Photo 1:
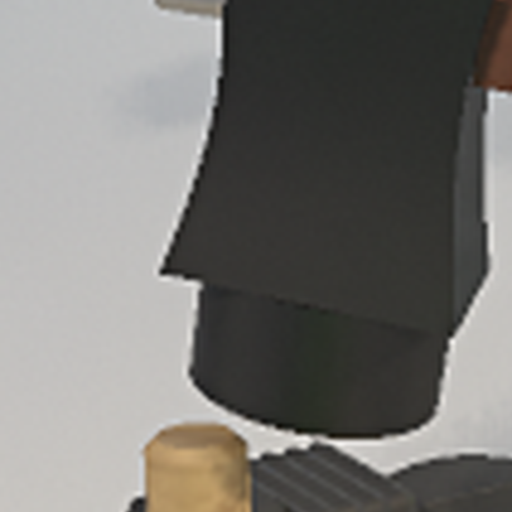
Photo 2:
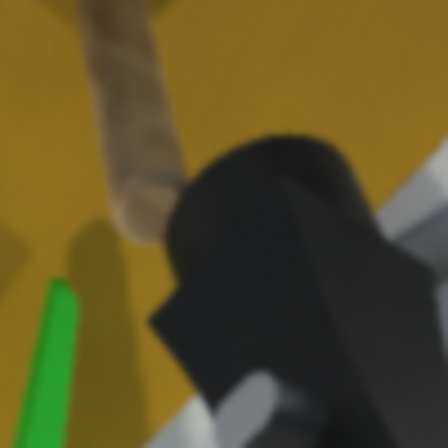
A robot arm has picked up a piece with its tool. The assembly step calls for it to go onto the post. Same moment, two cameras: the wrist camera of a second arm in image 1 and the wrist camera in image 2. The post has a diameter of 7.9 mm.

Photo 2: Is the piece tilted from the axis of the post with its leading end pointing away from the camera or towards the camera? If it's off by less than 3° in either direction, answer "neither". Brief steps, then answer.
Leading end at (260, 220)
20 mm back along its center line: (327, 378)
If it were straight, that would be at (299, 363)
The difference has a component of 25.2 px away from the camera
At about 8.68 px/mm, that's 25.2 / 8.68 = 2.9 mm
Its tail end leans asin(2.9 / 20) = 8° that way, so its leading end points towards the camera
Answer: towards
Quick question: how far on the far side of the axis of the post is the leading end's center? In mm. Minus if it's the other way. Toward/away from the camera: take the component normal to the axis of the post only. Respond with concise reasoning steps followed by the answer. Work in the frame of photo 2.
Photo 2: leading end at (260, 220), post at (154, 215)
Photo 1: leading end at (313, 390), post at (195, 435)
Let g be the gap along the axis, d the offset away from photo 2's camera, and s the offset to the right in photo 2
s ≈ 9.6 mm
In photo 2 it looks 2.6 mm out along the axis: 0.58 g + 0.81 d - 0.05 s = 2.6
In photo 1 it looks 3.0 mm out along the axis: 0.94 g - 0.27 d + 0.2 s = 3.0
Solving: g = 1.9 mm, d = 2.5 mm
Answer: 2.5
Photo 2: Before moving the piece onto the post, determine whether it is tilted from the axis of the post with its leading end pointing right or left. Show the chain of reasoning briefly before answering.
Leading end at (260, 220)
20 mm back along its center line: (327, 378)
If it were straight, that would be at (299, 363)
The difference has a component of 25.1 px right
At about 11.52 px/mm, that's 25.1 / 11.52 = 2.2 mm
Its tail end leans asin(2.2 / 20) = 6° that way, so its leading end points left
Answer: left
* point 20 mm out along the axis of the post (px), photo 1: (179, 174)
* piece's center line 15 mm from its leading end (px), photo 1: (341, 202)
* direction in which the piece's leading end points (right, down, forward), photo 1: [-0.08, 0.87, 0.49]
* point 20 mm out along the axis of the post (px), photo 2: (184, 357)
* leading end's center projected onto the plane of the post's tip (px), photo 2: (257, 208)
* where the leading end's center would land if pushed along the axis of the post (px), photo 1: (314, 413)
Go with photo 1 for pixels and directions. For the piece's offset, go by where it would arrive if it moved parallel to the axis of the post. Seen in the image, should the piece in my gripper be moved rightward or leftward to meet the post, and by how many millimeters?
Leftward, 9.1 mm
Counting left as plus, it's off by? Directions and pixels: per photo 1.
-9.1 mm
